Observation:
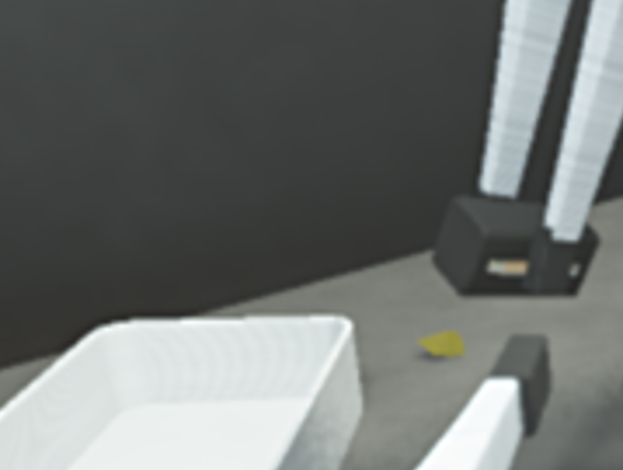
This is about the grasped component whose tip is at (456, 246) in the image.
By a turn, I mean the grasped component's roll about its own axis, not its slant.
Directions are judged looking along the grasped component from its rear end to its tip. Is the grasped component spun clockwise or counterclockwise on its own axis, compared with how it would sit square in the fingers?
Counterclockwise
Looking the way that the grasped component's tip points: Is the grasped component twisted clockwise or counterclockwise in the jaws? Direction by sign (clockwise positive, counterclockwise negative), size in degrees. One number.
-13
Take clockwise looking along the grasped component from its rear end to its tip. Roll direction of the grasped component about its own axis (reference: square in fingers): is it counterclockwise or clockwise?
Counterclockwise
